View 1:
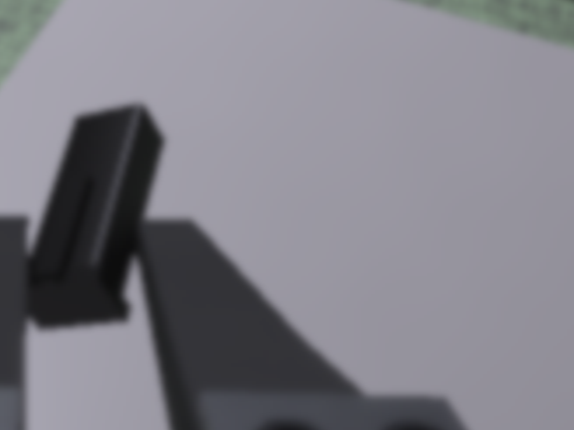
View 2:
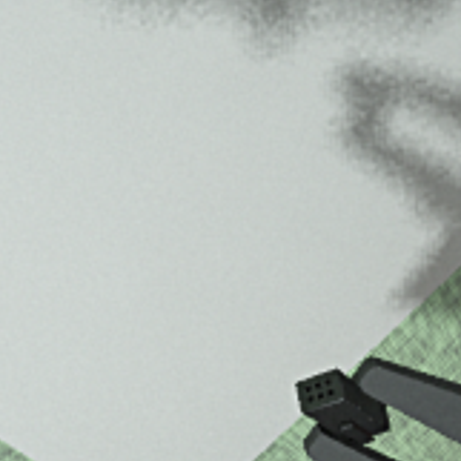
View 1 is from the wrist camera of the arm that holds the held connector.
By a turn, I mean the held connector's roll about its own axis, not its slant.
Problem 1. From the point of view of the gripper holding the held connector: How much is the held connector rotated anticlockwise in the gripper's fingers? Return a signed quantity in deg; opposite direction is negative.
30.3

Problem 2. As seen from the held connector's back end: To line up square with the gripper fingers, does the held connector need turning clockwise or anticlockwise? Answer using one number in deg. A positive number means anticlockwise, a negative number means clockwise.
-30.3

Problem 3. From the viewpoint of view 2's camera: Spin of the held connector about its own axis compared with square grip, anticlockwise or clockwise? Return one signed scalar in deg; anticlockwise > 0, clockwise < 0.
-30.3

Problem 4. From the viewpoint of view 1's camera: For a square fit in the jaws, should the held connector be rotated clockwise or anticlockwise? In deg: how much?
30.3° clockwise
